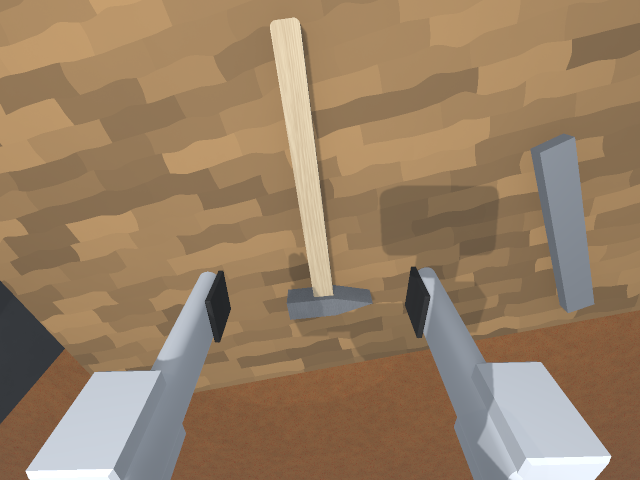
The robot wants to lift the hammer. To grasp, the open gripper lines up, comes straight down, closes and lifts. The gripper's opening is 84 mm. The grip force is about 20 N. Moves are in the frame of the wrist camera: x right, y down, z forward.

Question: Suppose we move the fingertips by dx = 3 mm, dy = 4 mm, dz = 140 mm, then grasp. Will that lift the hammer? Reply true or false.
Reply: true
